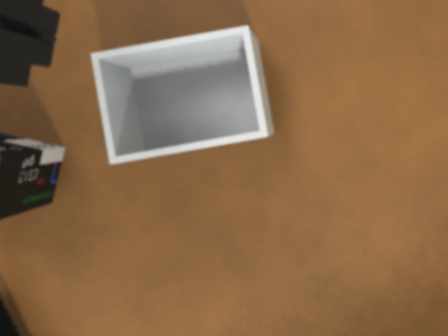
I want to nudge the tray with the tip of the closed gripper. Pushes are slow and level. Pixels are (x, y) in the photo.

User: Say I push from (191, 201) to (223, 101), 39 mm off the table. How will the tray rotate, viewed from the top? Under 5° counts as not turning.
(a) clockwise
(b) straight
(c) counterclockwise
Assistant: c
